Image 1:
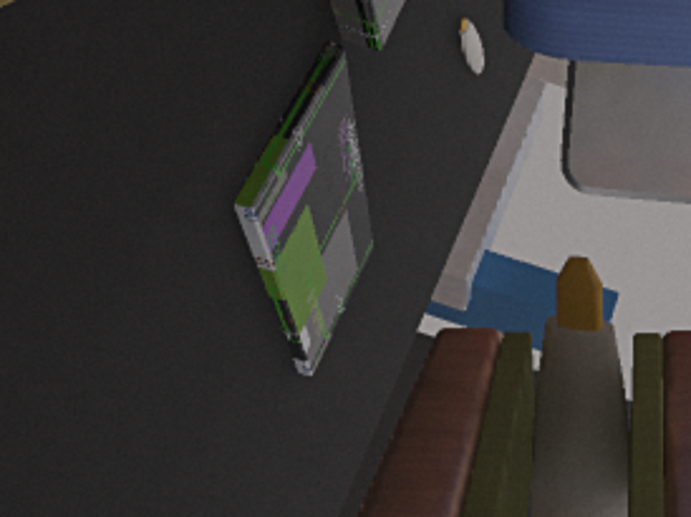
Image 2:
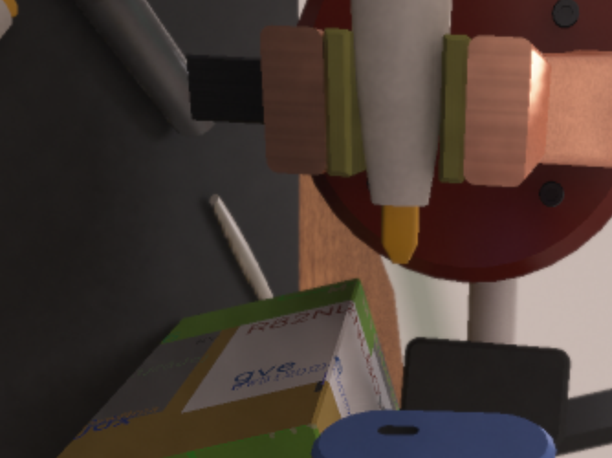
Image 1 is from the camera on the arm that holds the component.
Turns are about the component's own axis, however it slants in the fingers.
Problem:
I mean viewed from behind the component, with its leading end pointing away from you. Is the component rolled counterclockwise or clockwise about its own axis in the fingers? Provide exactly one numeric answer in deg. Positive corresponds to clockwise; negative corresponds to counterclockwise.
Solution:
-12
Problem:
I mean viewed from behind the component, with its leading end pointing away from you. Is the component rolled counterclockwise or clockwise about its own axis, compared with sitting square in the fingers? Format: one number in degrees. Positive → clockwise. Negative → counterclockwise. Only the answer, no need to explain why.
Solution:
-12
